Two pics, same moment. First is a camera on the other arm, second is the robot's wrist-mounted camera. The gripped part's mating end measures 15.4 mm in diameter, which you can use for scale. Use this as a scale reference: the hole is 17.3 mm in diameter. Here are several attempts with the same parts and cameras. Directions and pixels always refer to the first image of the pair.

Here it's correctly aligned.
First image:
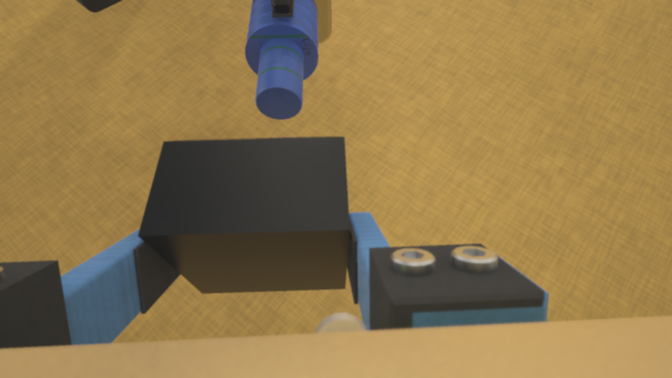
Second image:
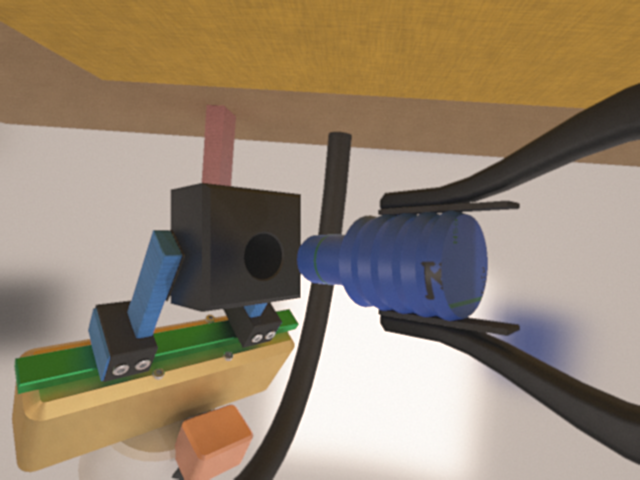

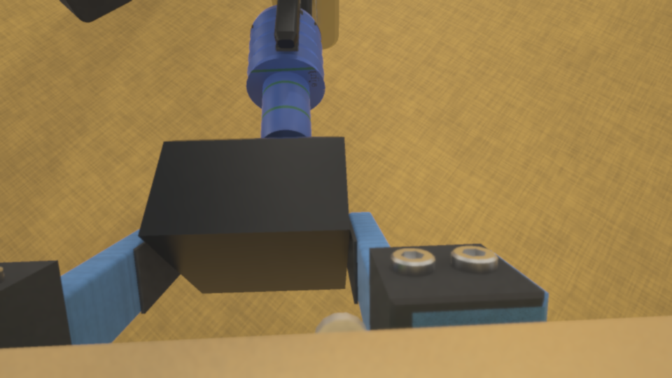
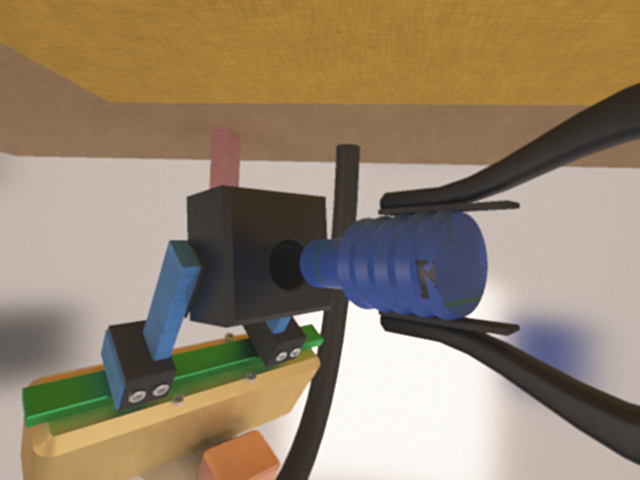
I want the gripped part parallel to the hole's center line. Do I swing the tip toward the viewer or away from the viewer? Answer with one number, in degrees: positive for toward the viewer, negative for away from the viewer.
1
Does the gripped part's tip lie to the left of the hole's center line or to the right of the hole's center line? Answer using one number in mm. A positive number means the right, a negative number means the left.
3
